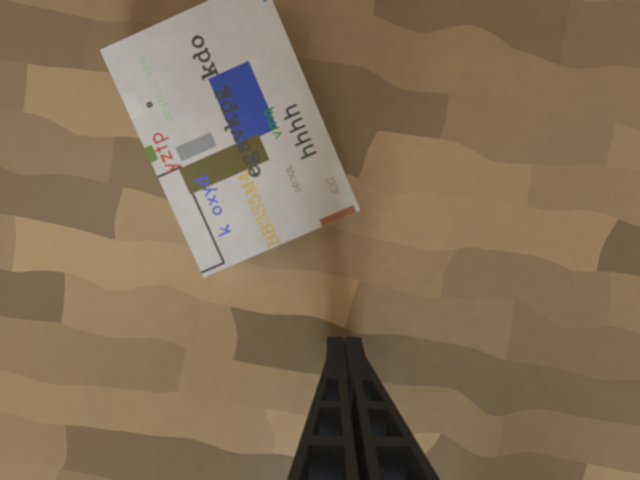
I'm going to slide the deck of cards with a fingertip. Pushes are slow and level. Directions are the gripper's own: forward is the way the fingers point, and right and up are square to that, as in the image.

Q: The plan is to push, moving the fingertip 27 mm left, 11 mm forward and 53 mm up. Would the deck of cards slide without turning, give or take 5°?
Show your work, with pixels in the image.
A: The push goes from (343, 354) to (275, 215).
In the image, it goes mostly up.
The center of mass is at (238, 138).
The push's line passes through the center of mass.
Pushing up, through the center of mass, slides it with almost no turn.
Answer: Yes.

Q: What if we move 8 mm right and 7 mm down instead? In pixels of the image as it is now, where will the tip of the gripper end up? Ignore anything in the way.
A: (361, 369)

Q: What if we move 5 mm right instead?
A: (355, 354)
